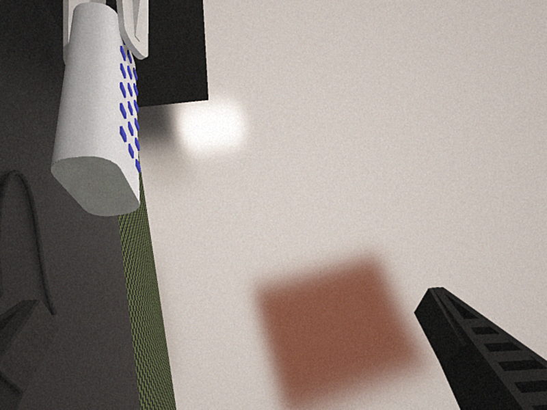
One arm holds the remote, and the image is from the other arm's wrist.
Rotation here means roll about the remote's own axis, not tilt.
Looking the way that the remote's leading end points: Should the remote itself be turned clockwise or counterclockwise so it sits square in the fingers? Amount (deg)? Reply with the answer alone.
Clockwise, 25 deg
